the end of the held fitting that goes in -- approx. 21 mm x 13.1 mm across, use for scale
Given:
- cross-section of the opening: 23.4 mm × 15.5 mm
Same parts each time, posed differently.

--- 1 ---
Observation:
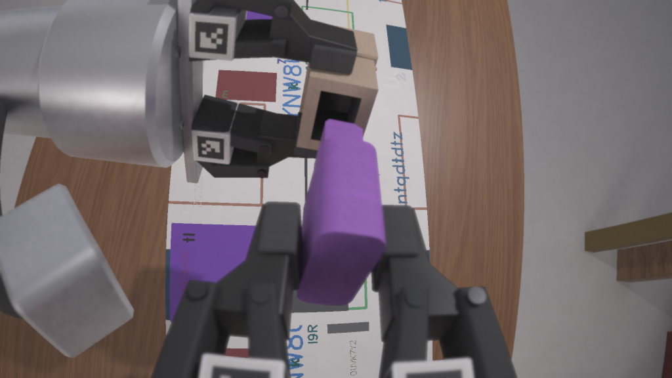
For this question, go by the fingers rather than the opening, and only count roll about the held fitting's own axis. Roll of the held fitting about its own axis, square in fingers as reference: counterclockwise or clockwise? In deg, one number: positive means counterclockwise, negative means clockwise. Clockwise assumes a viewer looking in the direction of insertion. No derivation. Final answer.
-11

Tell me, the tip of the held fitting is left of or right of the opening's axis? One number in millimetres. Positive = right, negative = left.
1.1

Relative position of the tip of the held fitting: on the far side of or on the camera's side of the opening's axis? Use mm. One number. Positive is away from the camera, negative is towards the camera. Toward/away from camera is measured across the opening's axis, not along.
2.6

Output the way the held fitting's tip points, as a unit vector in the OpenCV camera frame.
[0.01, -0.74, 0.67]

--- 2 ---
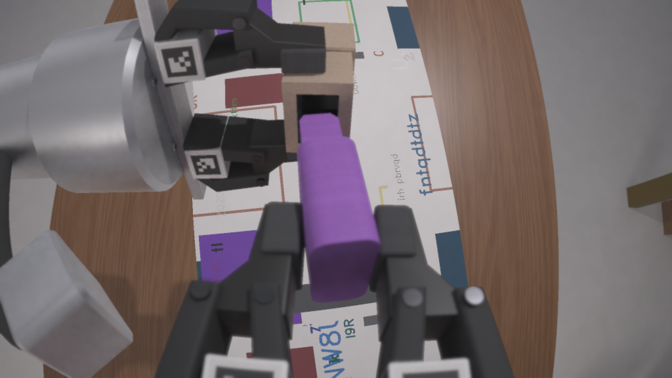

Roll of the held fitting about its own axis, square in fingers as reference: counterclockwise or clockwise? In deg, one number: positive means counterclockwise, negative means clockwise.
0

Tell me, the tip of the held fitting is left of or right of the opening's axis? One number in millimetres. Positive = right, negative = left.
0.0

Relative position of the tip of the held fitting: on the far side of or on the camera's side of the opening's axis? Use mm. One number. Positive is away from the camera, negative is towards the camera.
0.1

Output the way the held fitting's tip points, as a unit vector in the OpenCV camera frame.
[-0.14, -0.79, 0.60]

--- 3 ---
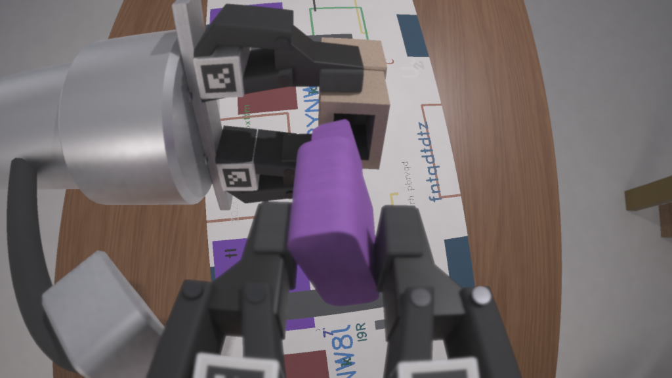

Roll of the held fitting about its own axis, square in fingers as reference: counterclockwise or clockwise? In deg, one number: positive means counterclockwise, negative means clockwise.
17

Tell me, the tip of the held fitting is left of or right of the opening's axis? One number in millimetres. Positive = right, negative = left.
-5.4

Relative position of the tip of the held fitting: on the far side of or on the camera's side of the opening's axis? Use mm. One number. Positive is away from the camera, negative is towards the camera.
-4.4

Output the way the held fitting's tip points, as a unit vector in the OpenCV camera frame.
[0.01, -0.74, 0.68]

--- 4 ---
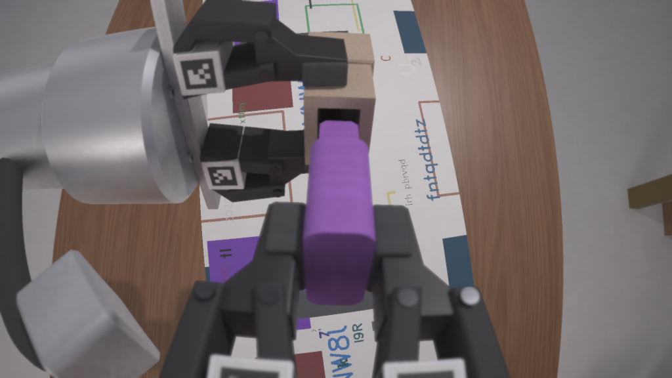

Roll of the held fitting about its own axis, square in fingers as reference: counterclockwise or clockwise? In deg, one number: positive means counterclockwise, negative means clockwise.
0

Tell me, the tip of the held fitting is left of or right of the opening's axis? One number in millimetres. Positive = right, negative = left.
0.0

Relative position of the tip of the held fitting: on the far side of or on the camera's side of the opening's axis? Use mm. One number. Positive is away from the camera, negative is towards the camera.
0.0

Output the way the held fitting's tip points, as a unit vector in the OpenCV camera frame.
[0.01, -0.74, 0.67]

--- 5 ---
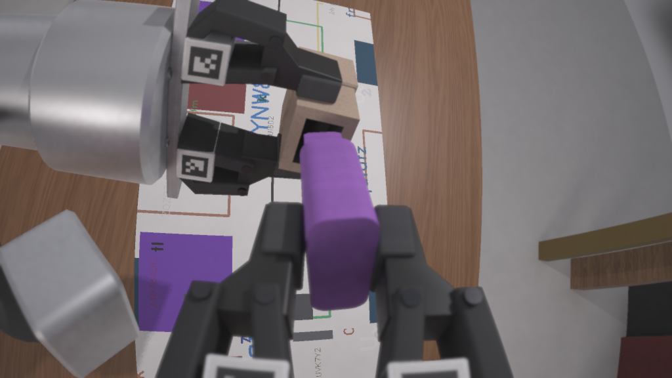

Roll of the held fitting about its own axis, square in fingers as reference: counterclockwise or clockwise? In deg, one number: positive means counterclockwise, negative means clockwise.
0

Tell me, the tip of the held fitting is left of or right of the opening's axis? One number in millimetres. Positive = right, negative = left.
1.4

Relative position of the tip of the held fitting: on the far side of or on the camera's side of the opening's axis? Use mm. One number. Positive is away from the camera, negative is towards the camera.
-5.1

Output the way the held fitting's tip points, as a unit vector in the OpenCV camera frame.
[-0.12, -0.64, 0.76]

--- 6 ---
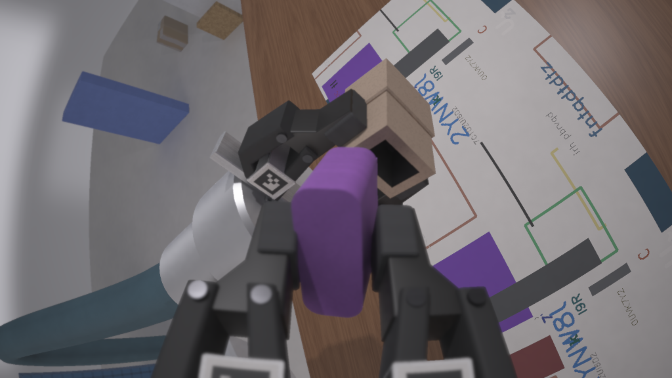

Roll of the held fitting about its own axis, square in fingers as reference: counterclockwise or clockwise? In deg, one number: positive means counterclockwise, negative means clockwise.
5

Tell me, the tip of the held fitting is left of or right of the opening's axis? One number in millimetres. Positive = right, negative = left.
-10.6

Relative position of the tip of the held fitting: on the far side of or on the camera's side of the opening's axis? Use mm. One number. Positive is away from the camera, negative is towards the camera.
-2.6

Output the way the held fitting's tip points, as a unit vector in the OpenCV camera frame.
[0.22, -0.39, 0.89]
